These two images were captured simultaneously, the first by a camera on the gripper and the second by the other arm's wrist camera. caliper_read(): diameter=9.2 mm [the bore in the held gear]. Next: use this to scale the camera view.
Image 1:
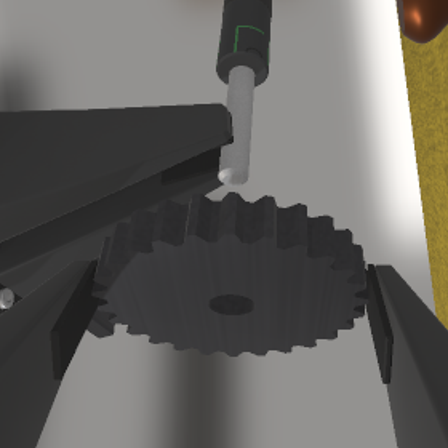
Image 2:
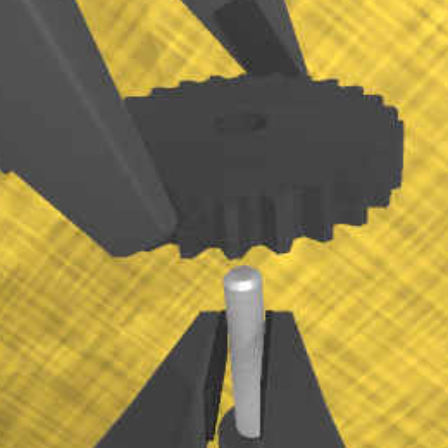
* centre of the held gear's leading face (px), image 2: (243, 166)
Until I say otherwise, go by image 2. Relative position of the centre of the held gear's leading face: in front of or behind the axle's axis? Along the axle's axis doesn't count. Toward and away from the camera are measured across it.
behind
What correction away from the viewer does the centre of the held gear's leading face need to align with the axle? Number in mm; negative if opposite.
-1.2
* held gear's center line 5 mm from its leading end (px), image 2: (241, 139)
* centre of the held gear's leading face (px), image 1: (234, 266)
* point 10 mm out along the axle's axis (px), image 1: (229, 219)
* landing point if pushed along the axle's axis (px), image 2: (250, 268)
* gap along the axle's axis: 20.3 mm
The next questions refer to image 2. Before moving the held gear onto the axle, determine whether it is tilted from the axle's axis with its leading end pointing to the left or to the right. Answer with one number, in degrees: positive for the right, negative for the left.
0.0
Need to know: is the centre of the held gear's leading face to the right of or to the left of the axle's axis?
right
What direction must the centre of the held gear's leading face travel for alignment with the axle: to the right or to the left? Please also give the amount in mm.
left, 1.6 mm
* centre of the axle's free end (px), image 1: (233, 180)
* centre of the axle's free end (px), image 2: (242, 273)
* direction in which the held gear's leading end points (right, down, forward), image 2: [0.04, 0.94, 0.33]
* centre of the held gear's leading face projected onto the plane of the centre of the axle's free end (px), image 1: (240, 183)
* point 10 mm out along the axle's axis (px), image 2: (238, 224)
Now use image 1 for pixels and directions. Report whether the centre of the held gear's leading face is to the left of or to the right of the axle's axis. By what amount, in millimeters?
right, 1.8 mm
